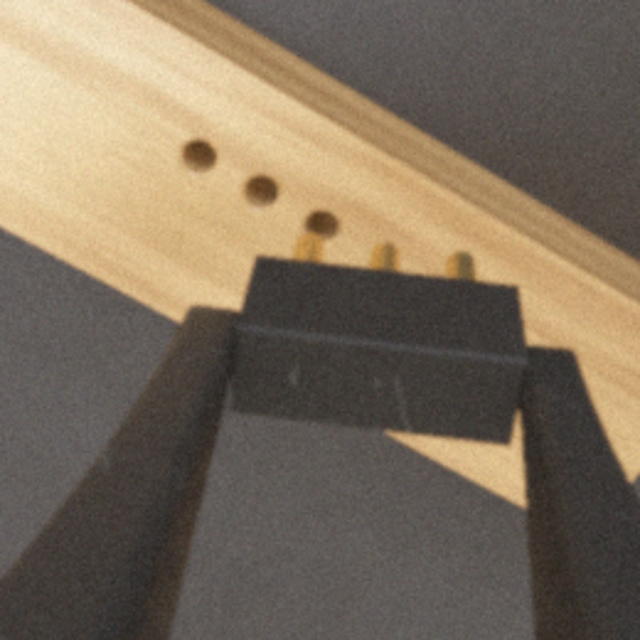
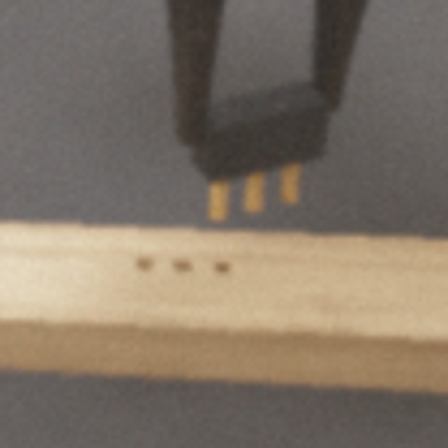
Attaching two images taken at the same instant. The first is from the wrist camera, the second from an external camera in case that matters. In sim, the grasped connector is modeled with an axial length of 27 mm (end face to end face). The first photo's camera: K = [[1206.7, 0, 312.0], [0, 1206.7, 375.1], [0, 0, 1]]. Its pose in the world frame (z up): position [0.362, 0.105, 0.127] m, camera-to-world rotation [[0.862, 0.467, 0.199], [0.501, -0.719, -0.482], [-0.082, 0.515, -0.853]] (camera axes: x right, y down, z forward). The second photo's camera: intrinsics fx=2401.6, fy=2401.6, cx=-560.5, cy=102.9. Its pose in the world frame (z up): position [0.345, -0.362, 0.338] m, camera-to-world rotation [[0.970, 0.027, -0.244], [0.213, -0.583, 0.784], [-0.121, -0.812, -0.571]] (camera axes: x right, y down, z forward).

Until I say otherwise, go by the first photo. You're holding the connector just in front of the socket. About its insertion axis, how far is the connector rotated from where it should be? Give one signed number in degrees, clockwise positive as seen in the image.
-25°
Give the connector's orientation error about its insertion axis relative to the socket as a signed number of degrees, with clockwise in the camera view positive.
-25°
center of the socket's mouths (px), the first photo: (260, 193)
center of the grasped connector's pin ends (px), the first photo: (385, 255)
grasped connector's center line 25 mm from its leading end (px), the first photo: (376, 378)
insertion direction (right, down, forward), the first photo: [0.08, -0.52, 0.85]
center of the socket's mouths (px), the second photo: (183, 264)
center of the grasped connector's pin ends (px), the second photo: (252, 207)
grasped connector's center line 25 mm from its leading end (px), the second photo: (261, 110)
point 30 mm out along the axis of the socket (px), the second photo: (191, 151)
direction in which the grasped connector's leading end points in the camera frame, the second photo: [0.12, 0.81, 0.57]
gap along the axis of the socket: 12 mm
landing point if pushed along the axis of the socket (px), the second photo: (248, 250)
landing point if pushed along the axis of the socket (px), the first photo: (388, 211)
